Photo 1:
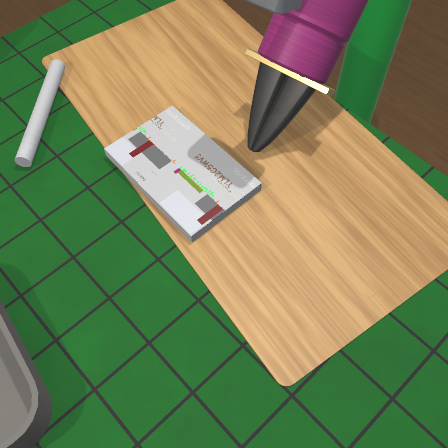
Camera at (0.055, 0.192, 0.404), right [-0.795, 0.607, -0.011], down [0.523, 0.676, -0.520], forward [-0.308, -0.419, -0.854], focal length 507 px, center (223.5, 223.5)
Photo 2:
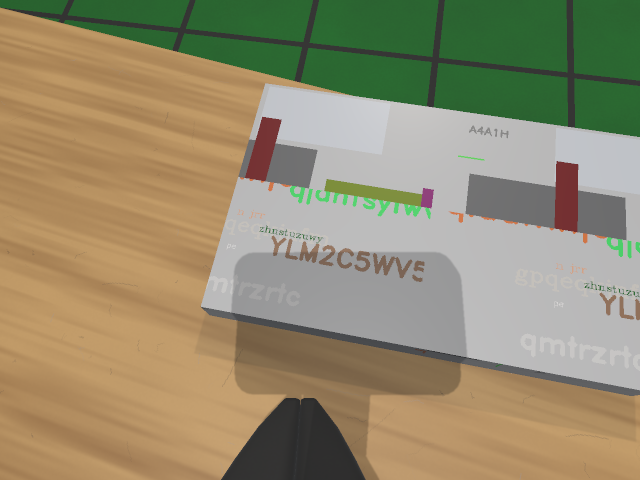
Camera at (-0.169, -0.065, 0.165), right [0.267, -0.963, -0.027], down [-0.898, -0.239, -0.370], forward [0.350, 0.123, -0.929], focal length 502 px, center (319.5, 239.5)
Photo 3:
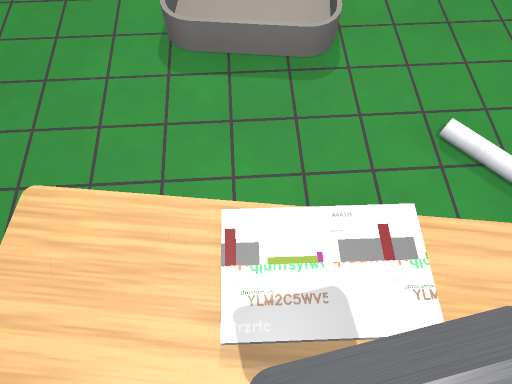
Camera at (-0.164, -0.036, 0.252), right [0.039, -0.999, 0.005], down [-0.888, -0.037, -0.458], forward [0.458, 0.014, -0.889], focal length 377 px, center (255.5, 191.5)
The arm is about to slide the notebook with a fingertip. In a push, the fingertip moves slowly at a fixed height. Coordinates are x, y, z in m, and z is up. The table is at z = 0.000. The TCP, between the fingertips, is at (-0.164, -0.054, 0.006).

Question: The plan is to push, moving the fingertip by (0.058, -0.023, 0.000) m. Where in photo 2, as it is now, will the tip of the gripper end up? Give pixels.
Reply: (416, 254)

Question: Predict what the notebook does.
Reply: It slides along with almost no turn.

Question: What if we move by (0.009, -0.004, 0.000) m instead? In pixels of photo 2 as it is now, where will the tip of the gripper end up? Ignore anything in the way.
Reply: (323, 385)
